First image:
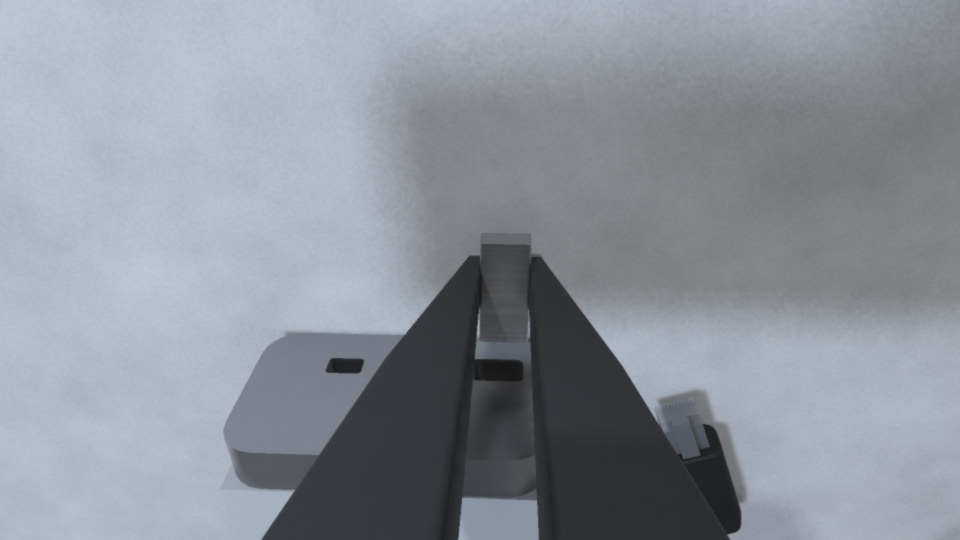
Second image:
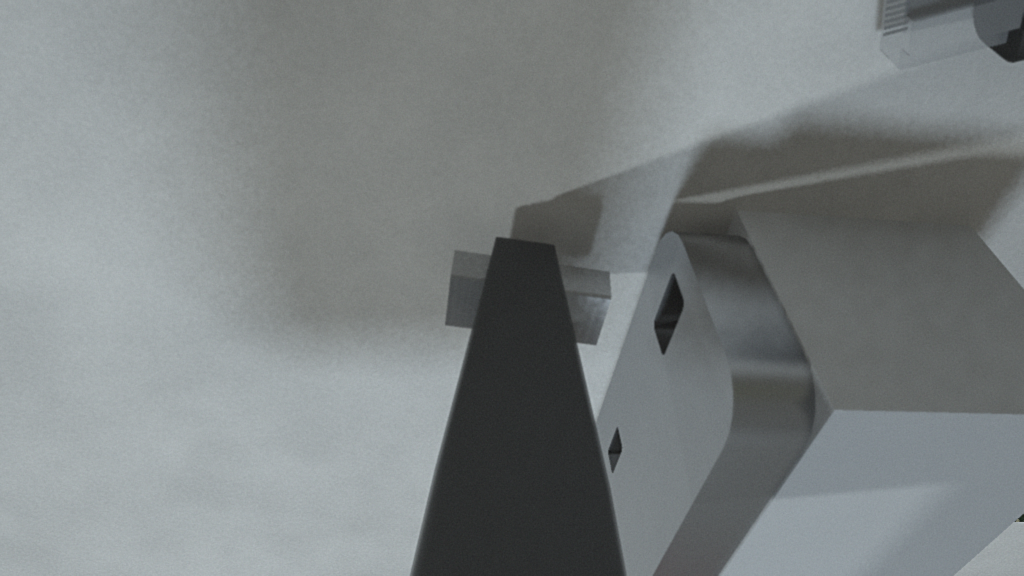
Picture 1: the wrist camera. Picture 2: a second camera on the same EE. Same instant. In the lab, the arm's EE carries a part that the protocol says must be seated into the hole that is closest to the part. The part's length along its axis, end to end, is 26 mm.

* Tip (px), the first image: [503, 335]
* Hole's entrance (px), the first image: [497, 369]
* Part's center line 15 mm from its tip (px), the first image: [504, 281]
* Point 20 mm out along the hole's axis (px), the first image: [498, 308]
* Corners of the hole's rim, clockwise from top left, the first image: [472, 358], [523, 359], [523, 381], [470, 380]
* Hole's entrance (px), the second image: [668, 314]
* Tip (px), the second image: [602, 308]
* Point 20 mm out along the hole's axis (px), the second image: [556, 309]
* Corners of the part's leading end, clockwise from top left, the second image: [609, 269], [611, 297], [595, 347], [594, 319]
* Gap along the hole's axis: 0.0124 m
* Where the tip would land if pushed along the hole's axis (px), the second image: [671, 311]
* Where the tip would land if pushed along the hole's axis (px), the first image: [502, 371]

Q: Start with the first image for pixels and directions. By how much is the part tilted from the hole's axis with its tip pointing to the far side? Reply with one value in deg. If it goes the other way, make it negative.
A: -7

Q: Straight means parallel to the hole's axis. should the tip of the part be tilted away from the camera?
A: yes

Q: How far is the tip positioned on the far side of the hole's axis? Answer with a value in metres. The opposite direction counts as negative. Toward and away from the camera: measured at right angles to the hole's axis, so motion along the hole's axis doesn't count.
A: -0.0008

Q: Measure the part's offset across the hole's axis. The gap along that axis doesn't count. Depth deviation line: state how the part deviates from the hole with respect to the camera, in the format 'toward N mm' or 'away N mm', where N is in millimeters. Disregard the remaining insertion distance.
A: toward 0.8 mm

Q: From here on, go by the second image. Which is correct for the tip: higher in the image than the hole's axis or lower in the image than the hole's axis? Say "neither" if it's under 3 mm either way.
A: neither
